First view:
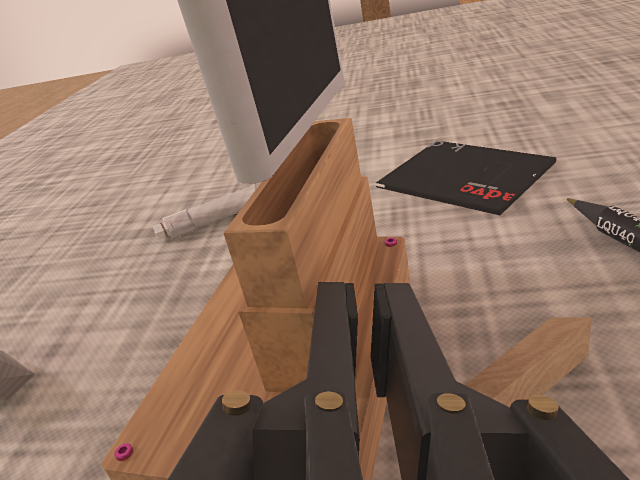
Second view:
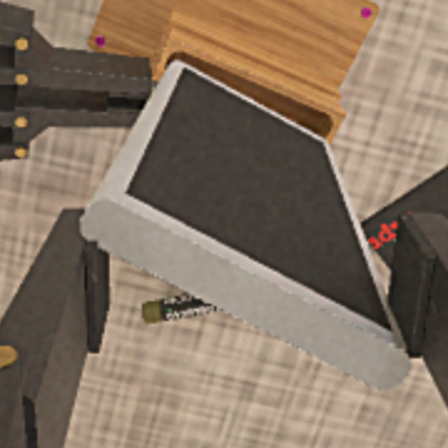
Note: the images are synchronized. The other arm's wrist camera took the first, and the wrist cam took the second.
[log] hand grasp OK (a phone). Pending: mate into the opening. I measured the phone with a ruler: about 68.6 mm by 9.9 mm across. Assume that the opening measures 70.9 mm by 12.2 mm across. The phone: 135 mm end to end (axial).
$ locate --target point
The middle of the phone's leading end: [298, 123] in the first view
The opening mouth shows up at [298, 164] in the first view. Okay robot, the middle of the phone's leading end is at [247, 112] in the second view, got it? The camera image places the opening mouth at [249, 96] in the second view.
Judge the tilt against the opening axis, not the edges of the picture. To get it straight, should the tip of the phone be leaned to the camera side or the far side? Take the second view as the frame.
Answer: Lean it 2° to the camera side.
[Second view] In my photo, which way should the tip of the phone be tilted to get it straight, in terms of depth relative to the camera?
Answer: Toward the camera
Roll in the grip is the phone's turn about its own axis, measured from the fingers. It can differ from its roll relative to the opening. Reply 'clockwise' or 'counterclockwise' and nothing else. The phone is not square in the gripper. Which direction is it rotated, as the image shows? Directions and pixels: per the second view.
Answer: clockwise
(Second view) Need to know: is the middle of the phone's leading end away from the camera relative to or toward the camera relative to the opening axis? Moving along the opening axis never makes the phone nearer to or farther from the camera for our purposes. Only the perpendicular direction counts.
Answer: Away
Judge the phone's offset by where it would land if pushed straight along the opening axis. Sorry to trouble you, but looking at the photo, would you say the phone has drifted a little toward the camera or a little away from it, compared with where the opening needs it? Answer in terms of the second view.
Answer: away
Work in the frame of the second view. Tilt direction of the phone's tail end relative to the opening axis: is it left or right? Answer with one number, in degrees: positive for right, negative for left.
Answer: -3
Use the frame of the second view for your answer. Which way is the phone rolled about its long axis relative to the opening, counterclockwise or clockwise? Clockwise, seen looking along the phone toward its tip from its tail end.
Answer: Clockwise
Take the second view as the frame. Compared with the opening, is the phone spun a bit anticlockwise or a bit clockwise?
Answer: clockwise
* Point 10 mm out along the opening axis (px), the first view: [291, 133]
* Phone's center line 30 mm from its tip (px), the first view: [272, 16]
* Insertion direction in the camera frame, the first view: [0.18, 0.84, 0.50]
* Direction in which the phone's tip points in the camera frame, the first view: [0.20, 0.81, 0.55]
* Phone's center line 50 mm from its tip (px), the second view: [248, 154]
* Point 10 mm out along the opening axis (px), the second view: [251, 103]
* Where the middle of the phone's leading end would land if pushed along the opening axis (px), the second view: [246, 103]
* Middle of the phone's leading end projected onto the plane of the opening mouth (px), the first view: [307, 164]
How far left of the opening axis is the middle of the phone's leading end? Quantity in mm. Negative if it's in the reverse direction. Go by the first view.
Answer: -3
